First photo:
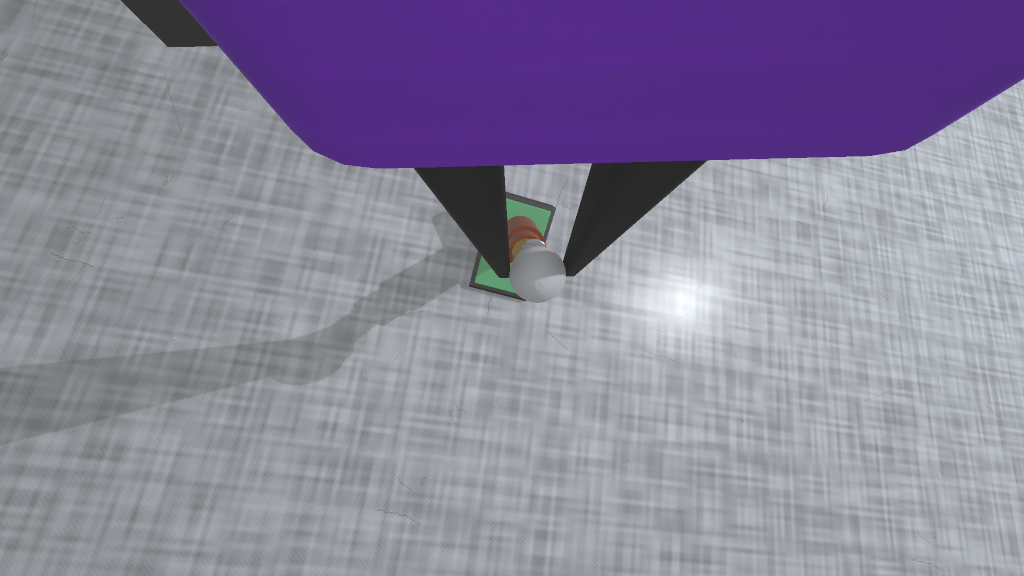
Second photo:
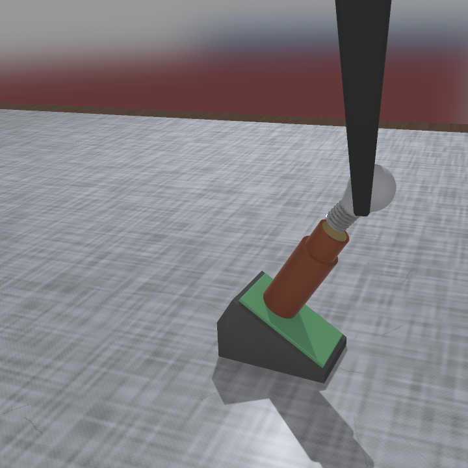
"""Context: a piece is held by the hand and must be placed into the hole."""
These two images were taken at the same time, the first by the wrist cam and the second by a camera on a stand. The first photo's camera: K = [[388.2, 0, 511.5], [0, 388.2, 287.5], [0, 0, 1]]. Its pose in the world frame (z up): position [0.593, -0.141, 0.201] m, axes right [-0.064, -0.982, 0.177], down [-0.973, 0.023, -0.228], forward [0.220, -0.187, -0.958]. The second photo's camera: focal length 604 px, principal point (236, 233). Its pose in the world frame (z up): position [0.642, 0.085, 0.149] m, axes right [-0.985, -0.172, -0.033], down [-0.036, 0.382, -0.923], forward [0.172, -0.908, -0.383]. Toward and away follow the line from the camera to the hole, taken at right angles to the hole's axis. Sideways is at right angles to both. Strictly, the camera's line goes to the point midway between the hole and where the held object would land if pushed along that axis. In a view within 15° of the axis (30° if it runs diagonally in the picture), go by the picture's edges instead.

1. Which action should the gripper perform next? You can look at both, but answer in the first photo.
Swing the piece's rear end 2.1° right and 8.1° up in the image, pivoting on its leading end. Move the piece 3.0 mm left and 1.4 mm down in the image. Then push it straight in.
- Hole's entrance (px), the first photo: (526, 253)
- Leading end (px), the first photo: (533, 251)
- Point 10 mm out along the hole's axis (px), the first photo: (528, 258)
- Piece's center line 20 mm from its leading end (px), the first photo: (536, 269)
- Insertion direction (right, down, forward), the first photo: [-0.04, -0.30, 0.95]
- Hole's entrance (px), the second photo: (334, 231)
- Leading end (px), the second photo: (334, 223)
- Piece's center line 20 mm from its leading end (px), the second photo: (363, 195)
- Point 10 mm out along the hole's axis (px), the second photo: (346, 215)
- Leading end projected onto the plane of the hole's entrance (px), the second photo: (332, 226)
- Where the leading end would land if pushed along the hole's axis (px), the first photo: (533, 250)
